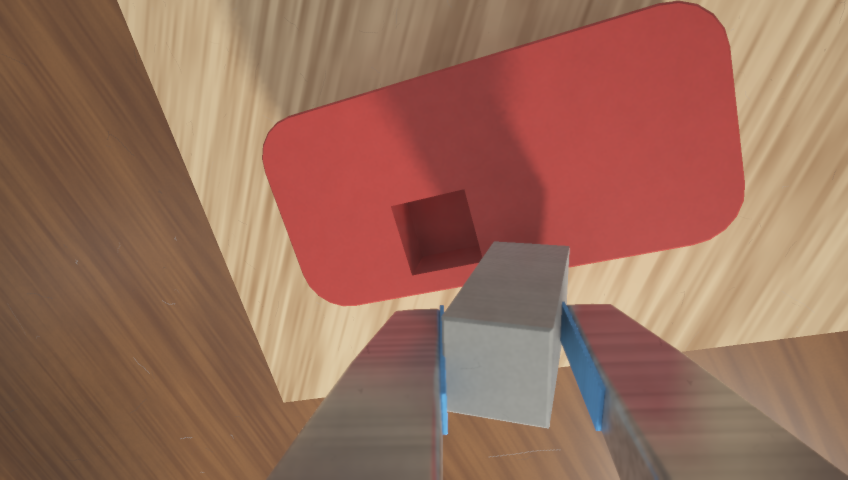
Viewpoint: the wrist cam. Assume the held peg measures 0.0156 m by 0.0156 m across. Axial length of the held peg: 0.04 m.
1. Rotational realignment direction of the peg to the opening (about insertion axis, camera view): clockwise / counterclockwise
counterclockwise
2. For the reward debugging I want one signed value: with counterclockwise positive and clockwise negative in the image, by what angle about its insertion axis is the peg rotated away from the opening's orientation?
-13.5°
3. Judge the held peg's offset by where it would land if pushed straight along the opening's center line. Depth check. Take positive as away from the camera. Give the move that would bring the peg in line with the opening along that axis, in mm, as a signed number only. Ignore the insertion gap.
-2.1
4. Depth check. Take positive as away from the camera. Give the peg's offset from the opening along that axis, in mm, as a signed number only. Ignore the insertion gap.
+2.1
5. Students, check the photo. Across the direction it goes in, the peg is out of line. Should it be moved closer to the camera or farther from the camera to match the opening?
Closer
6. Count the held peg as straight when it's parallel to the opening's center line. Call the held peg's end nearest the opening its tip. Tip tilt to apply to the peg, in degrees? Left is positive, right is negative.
+7.3°
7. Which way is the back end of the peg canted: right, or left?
It's canted left.
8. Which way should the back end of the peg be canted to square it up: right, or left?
It should be canted right.
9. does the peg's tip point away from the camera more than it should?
yes
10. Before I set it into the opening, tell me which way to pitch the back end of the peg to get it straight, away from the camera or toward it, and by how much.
Away from the camera by 1.5°
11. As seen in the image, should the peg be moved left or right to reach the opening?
Left
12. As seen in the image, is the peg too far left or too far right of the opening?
Too far right
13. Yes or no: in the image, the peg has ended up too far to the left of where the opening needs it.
No
